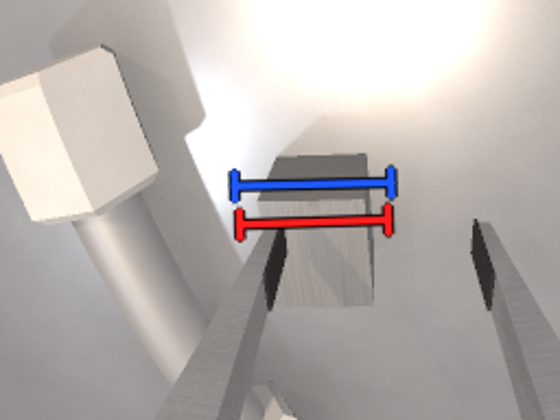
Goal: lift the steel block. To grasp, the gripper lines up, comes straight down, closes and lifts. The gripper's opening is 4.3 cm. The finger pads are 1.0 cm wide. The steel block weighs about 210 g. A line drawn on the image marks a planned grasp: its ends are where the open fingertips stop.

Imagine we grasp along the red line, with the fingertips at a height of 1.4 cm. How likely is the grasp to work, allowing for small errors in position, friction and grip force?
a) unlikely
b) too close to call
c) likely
c
